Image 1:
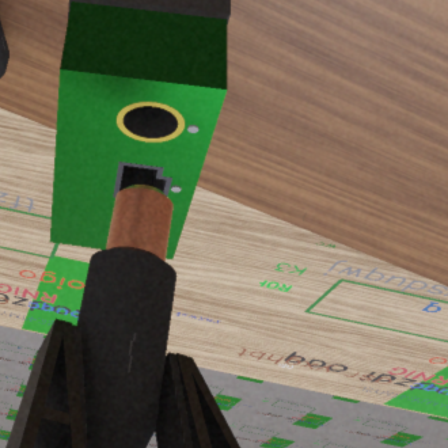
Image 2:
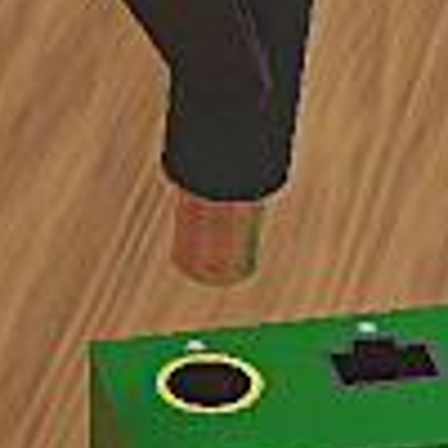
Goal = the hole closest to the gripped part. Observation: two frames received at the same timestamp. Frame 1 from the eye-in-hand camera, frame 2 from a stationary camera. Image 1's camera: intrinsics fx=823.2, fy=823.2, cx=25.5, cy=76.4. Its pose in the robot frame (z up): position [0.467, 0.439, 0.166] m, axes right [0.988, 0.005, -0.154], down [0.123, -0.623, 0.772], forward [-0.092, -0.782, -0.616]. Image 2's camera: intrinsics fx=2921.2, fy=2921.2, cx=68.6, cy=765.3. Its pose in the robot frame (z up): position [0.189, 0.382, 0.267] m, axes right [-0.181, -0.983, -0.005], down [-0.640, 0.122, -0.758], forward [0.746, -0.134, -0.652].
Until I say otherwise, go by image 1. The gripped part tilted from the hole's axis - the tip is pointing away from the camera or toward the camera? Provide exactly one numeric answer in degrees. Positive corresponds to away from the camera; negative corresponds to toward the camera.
-3

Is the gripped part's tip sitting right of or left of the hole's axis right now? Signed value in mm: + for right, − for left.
+0.1

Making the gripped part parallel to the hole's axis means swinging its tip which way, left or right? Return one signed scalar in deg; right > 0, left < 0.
-5

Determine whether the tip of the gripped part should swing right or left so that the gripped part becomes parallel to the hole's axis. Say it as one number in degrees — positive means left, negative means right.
+5
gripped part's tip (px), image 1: (145, 194)
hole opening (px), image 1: (150, 122)
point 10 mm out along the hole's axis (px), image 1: (147, 167)
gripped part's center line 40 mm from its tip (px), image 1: (105, 430)
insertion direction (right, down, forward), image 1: [0.15, -0.77, 0.62]
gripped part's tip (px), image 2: (212, 269)
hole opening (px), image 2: (209, 383)
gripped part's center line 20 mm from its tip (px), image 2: (230, 120)
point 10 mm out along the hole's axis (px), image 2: (211, 311)
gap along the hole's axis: 15.7 mm
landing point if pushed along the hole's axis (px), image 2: (209, 383)
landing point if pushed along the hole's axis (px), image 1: (151, 122)

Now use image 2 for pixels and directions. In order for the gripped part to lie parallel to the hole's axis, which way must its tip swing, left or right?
right

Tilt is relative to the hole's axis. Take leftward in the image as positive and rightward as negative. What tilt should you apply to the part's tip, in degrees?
-4°
